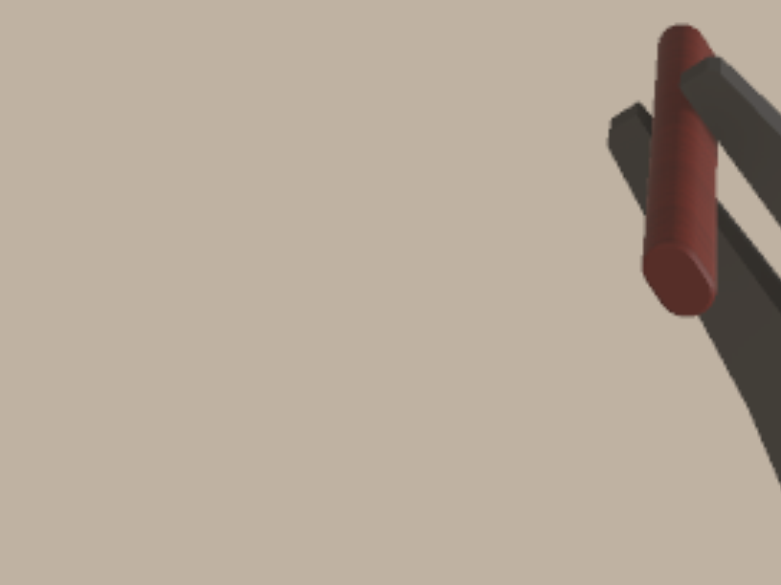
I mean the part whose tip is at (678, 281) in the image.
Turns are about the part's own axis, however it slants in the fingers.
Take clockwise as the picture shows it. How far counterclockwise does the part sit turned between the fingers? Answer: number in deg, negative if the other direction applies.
-4
